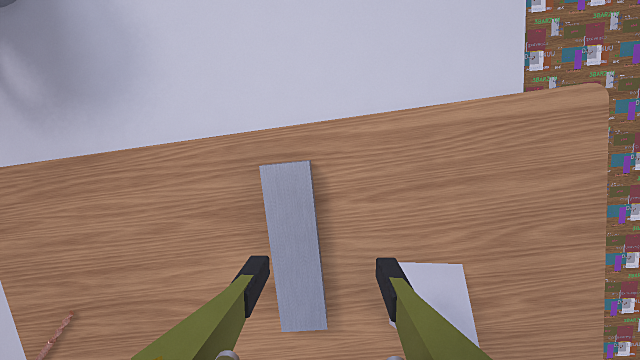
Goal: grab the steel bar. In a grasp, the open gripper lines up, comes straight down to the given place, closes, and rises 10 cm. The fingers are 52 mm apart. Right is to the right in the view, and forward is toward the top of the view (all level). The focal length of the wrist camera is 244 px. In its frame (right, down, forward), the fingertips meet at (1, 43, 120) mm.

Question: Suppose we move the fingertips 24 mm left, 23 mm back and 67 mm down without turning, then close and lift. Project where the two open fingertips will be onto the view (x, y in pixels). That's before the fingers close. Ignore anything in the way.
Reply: (261, 250) and (327, 251)

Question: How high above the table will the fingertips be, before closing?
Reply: 21 mm

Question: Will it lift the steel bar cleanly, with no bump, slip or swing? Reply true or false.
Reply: false

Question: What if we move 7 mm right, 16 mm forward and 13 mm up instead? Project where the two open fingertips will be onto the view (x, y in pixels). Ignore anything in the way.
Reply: (278, 245) and (400, 247)

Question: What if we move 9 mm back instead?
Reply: (270, 283) and (375, 285)

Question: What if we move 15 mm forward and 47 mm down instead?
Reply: (286, 211) and (363, 211)

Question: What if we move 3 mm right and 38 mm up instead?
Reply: (249, 320) and (404, 324)
